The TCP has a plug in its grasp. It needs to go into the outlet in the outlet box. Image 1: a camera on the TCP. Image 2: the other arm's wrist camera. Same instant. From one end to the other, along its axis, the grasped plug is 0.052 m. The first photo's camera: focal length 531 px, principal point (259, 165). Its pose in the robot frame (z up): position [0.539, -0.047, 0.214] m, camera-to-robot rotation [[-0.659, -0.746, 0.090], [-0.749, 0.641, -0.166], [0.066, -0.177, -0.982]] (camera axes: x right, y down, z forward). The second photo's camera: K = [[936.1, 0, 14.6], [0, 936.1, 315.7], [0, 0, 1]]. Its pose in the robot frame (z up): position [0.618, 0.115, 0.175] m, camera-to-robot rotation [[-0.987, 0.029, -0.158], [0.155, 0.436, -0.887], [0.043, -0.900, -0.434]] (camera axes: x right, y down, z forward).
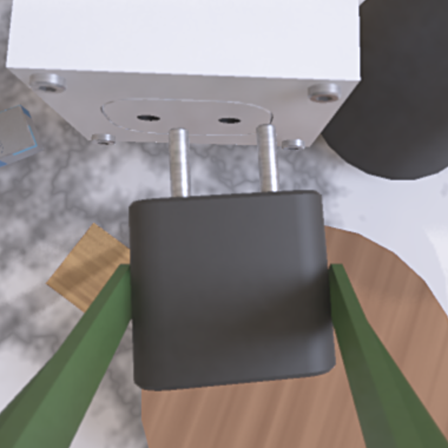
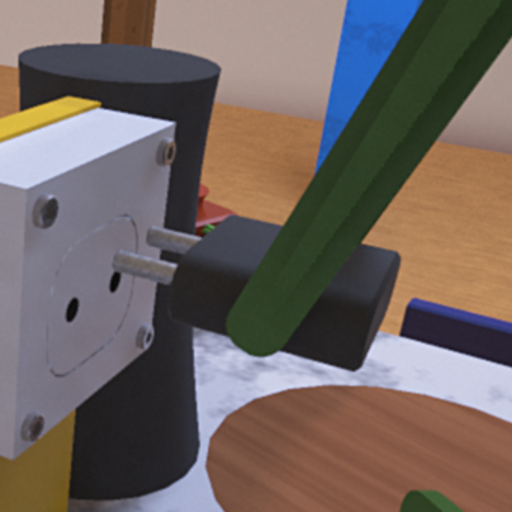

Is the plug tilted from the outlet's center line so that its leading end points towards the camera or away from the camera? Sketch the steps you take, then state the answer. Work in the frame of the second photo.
Leading end at (132, 247)
50 mm back along its center line: (373, 307)
If it were straight, that would be at (369, 309)
The difference has a component of 3.7 px away from the camera
At about 0.86 px/mm, that's 3.7 / 0.86 = 4.3 mm
Its back end leans asin(4.3 / 50) = 5° that way, so its leading end points towards the camera
=> Towards
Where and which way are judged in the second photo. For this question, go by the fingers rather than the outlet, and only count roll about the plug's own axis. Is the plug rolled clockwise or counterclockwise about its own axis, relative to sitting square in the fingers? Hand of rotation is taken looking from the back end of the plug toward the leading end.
Clockwise
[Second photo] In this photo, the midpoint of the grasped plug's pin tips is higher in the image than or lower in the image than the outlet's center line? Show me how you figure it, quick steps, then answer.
Leading end at (132, 247), outlet at (94, 295)
Gap along the axis ≈ 4.1 mm
Pushed straight in, it lands at (115, 242)
Its miss has a component of 56.0 px up in the image
Scale that way ≈ 4.65 px/mm
Offset = 56.0 / 4.65 = 12.0 mm
=> Higher
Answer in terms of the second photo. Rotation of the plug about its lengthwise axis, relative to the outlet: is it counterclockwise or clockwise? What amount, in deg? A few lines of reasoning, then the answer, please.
Across its leading end, its midline runs from (131, 256) to (134, 238)
Matched to the outlet, that would run from (131, 256) to (133, 238)
So it's rolled about 2° clockwise
=> Clockwise, 2°
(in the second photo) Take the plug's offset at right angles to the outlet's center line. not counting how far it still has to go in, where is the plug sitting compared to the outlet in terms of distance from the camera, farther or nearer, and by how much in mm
farther, 3.1 mm
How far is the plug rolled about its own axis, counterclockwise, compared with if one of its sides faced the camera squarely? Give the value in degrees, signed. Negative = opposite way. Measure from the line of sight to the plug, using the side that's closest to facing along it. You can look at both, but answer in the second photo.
+21
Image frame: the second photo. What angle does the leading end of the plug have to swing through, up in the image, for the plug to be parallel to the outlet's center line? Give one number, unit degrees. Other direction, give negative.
+1
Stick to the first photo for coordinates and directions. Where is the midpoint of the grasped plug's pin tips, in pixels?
(222, 127)
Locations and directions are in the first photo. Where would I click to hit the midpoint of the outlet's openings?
(189, 119)
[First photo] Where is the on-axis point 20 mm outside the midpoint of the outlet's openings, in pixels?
(185, 203)
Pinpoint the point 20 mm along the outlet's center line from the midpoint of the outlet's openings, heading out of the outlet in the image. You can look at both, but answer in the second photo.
(180, 320)
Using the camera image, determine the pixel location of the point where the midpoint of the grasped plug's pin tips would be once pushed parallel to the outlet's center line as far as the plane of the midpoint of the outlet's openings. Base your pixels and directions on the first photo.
(222, 109)
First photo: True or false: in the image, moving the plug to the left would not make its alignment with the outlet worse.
True
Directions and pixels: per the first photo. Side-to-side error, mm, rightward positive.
7.5 mm
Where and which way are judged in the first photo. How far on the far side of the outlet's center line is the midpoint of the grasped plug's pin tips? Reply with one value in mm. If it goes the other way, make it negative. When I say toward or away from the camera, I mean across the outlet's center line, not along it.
-9.9
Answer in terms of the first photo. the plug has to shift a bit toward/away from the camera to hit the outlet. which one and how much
away, 9.9 mm
